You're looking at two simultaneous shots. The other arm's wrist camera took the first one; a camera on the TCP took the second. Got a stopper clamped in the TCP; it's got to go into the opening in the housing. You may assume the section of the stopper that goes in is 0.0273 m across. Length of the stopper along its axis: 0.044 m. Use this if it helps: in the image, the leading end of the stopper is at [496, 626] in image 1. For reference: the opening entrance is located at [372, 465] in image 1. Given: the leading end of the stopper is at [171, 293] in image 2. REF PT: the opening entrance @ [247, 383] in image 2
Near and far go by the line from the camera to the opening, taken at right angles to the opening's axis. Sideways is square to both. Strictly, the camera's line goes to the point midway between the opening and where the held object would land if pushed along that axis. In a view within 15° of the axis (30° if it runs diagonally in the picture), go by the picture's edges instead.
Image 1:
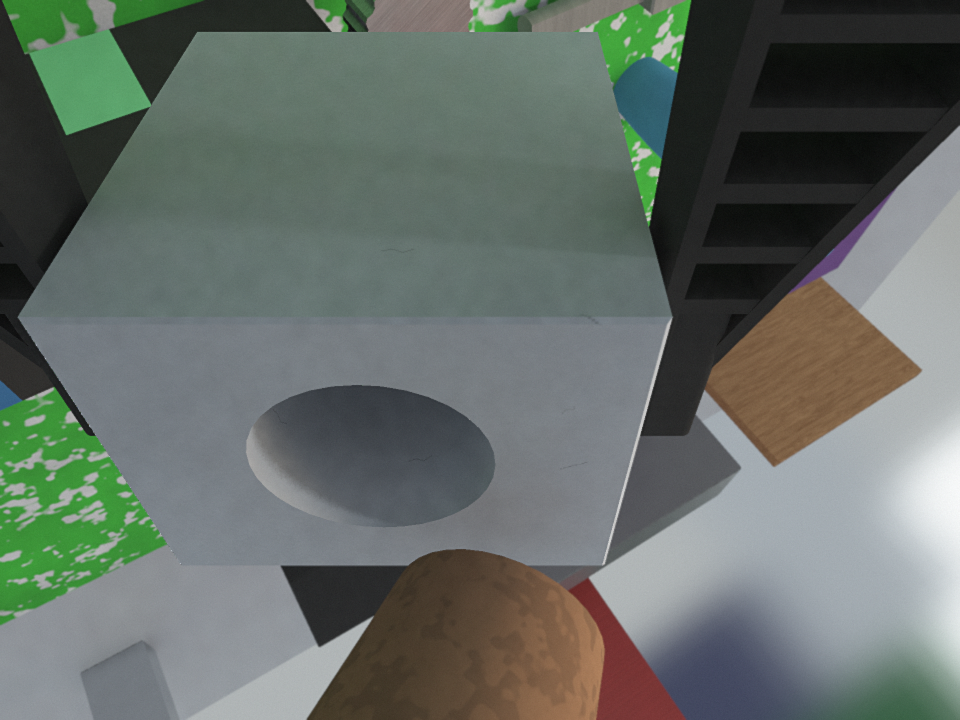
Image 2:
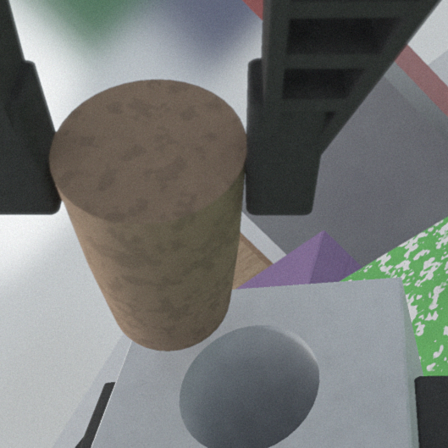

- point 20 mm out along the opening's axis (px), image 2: [214, 312]
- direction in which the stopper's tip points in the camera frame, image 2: [0.02, 0.68, 0.73]
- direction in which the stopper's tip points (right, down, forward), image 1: [0.33, -0.54, 0.78]
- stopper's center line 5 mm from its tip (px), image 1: [481, 666]
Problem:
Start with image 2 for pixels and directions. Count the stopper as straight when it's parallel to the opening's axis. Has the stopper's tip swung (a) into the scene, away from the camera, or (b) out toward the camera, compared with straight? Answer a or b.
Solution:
a
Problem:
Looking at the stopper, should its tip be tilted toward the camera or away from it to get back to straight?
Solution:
toward
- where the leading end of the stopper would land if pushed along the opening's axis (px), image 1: [494, 515]
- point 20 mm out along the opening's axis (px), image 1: [350, 644]
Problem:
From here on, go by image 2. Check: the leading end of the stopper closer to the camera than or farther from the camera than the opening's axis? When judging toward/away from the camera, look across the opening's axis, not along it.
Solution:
farther
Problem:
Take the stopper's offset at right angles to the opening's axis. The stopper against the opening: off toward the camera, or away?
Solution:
away
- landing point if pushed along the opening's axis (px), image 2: [193, 339]
